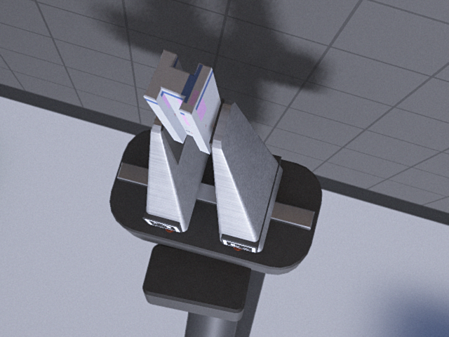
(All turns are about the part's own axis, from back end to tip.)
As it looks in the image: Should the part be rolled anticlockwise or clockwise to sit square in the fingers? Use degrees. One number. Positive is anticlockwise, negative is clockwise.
8

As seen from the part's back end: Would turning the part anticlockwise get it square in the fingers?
no

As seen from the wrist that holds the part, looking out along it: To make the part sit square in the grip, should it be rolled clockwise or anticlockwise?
clockwise
